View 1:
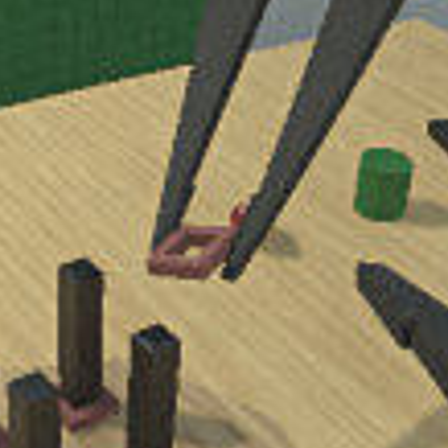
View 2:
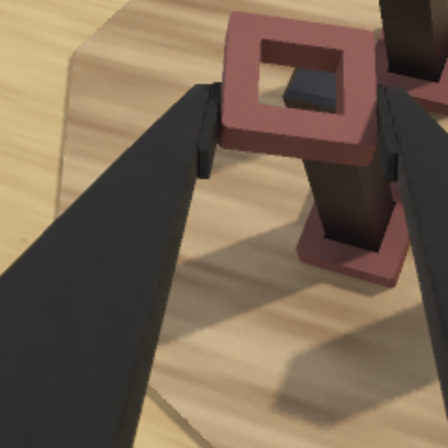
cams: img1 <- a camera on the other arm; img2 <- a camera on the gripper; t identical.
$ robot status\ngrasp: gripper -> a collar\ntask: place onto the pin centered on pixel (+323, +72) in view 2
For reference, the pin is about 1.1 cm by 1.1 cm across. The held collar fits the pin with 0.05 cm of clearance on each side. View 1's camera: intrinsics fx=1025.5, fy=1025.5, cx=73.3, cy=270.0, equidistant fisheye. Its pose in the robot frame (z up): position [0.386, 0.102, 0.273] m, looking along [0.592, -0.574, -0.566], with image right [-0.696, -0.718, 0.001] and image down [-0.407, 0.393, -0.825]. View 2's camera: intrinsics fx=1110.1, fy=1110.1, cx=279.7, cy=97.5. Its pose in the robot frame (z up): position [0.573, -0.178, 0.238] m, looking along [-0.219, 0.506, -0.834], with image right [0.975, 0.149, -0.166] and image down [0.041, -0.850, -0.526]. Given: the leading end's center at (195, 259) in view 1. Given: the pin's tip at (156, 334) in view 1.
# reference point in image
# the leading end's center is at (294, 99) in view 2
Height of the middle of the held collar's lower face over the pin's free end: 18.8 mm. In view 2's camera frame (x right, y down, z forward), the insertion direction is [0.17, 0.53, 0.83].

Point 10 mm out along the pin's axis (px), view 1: (158, 307)
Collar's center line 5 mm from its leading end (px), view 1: (190, 244)
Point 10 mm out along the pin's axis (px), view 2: (315, 37)
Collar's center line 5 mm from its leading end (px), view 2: (301, 76)
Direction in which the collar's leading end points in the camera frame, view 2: [-0.18, 0.62, 0.76]
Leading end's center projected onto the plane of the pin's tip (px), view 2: (313, 162)
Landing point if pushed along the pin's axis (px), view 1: (191, 310)

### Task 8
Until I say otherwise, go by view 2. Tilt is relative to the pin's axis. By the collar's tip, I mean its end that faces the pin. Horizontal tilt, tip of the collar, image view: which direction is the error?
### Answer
Left

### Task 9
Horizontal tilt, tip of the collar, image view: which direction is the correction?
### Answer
Right

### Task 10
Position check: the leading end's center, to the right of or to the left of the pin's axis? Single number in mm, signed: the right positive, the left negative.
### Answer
-5.3

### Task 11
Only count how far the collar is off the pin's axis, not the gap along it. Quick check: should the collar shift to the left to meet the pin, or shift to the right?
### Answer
It should shift to the right.

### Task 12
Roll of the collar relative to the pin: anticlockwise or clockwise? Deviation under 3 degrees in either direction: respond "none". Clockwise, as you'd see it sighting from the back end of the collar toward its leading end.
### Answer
Anticlockwise

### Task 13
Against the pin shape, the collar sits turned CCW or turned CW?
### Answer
CCW

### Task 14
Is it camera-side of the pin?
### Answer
Yes.

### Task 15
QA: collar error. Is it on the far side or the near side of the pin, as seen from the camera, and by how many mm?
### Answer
Near side, 15.8 mm

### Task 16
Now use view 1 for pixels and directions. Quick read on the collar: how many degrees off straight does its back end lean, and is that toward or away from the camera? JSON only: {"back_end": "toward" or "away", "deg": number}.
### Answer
{"back_end": "away", "deg": 4}

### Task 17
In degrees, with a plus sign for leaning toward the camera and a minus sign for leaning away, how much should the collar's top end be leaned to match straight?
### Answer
+4°

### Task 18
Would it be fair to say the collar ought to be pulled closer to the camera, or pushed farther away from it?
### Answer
pulled

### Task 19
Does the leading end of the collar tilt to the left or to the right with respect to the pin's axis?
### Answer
Right
